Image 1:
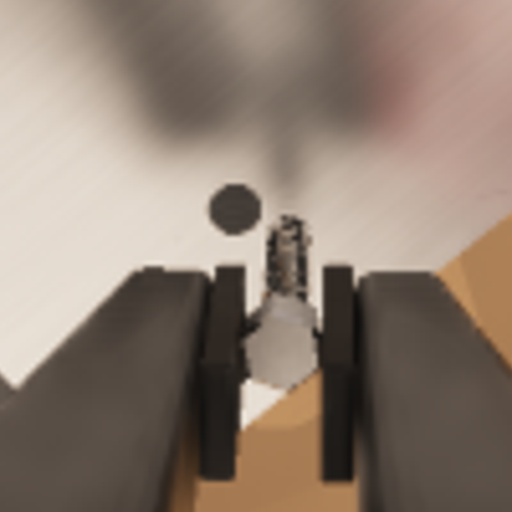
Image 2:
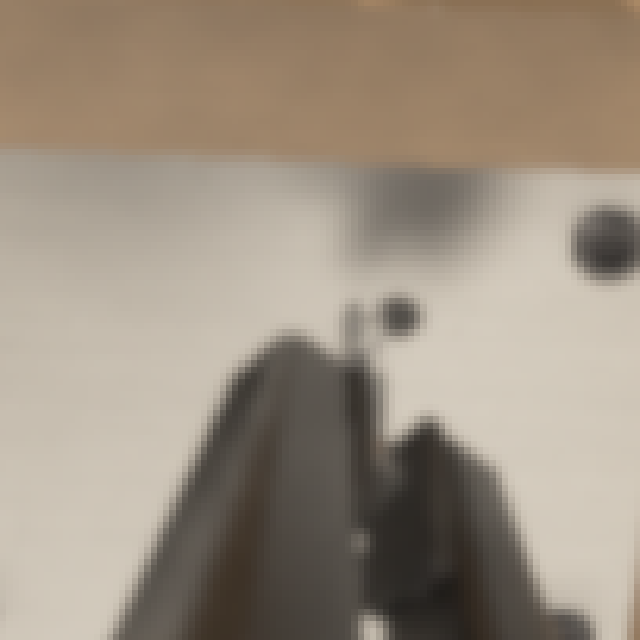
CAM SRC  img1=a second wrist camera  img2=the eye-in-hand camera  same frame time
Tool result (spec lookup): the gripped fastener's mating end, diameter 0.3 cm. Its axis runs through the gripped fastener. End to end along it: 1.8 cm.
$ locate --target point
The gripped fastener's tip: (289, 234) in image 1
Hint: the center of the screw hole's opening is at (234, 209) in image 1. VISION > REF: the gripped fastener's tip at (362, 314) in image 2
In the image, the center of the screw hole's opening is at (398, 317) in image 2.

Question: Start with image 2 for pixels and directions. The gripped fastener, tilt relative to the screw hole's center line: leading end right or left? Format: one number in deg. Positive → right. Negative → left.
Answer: -2
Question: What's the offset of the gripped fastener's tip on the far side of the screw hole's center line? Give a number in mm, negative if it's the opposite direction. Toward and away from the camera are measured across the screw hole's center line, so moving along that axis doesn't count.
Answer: -3
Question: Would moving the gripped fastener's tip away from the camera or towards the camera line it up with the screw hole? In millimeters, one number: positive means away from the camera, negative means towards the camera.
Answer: 3
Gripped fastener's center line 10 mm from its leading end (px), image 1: (285, 295)
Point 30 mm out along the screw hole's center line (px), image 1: (243, 433)
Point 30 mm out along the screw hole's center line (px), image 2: (394, 580)
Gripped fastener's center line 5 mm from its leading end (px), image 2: (362, 357)
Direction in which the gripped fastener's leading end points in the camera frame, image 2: [-0.01, -0.66, 0.75]
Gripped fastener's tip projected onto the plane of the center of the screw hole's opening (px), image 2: (363, 287)
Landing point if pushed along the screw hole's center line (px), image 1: (287, 212)
